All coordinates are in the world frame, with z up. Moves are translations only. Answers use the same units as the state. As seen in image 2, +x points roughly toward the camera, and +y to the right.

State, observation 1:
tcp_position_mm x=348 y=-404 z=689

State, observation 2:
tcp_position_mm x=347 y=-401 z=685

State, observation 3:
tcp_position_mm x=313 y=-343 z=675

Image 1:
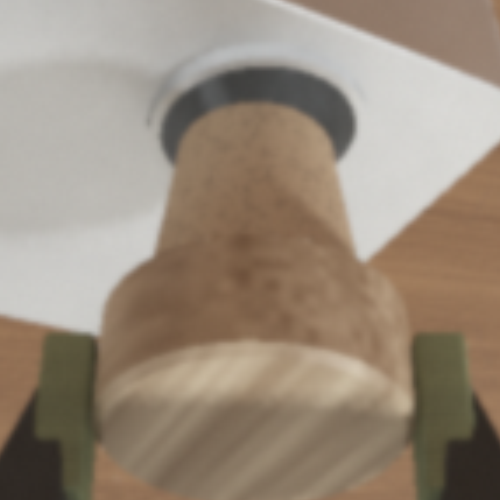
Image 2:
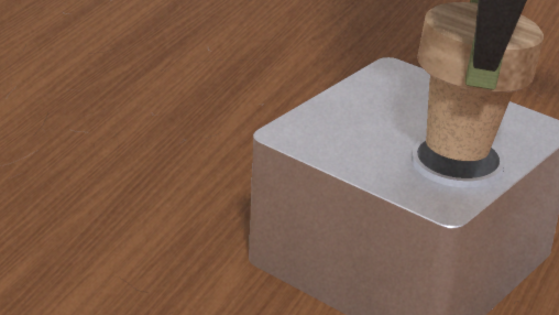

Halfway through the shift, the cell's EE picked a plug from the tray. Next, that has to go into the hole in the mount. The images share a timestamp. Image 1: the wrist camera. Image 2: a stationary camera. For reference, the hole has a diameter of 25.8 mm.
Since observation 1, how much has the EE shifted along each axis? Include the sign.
x=-35 y=61 z=-14
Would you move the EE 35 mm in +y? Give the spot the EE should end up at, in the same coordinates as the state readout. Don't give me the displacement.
x=313 y=-308 z=675
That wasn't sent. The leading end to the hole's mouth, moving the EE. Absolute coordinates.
x=314 y=-342 z=672
